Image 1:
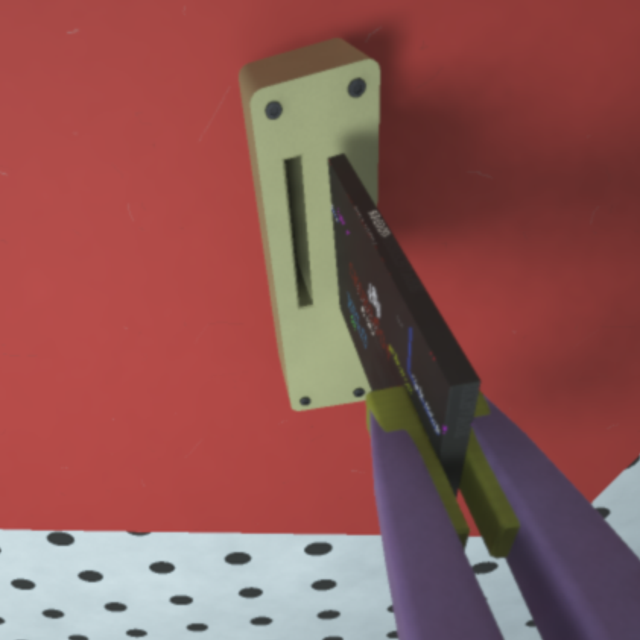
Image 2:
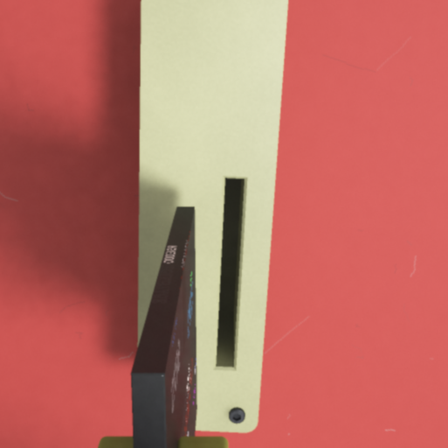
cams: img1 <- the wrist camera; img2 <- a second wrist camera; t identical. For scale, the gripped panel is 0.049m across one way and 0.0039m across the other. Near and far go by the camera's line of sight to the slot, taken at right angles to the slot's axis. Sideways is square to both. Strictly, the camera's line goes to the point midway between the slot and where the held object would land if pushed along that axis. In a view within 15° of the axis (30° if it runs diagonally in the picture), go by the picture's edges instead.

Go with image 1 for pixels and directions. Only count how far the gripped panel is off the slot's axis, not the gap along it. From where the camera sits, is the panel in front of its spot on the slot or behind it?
in front
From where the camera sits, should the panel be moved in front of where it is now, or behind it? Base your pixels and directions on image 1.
behind
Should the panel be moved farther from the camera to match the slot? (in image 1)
Yes
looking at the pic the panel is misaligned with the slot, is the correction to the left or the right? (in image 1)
to the left
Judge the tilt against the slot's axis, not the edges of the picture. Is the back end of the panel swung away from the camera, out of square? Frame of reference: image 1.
Yes
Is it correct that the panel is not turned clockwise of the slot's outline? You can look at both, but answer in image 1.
Yes
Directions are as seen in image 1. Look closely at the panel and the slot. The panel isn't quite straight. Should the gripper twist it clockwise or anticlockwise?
clockwise
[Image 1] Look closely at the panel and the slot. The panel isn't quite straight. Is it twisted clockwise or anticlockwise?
anticlockwise
